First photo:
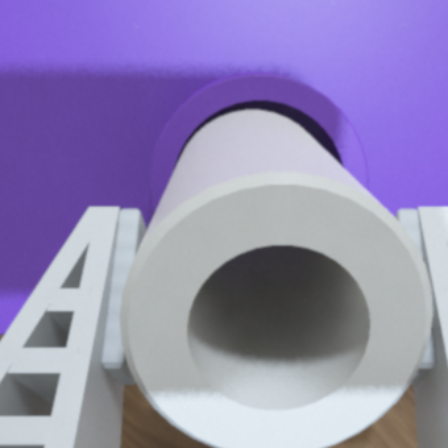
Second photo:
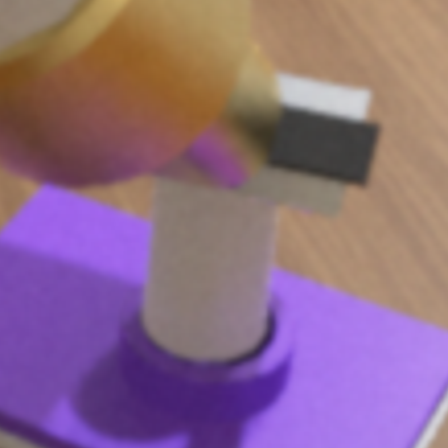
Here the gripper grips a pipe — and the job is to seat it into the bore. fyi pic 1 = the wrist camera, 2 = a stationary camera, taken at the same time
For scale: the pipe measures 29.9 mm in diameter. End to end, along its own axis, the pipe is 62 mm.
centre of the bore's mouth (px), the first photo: (259, 191)
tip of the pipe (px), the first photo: (252, 191)
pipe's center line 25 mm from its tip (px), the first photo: (259, 226)
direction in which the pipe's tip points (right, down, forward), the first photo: [-0.07, -0.37, 0.93]
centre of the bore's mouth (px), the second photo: (208, 321)
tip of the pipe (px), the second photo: (203, 319)
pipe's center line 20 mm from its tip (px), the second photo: (210, 255)
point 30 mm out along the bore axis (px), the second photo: (219, 224)
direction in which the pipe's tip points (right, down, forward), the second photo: [-0.03, 0.83, 0.55]
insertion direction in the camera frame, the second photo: [-0.03, 0.83, 0.55]
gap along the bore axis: 0.2 mm
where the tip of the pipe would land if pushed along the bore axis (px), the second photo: (203, 319)
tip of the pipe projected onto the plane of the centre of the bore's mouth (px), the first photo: (252, 190)
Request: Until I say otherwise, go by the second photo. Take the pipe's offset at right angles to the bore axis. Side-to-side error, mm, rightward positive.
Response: -1.3 mm
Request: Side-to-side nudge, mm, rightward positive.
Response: 1.3 mm
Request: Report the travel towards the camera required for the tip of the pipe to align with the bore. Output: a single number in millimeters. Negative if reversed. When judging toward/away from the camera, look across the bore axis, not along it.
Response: 0.4
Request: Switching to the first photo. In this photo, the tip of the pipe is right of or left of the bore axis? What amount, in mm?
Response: 1.4 mm left
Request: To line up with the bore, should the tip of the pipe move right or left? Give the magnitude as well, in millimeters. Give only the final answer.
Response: 1.4 mm right
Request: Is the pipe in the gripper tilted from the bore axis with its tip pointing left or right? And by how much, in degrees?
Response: 0.0°
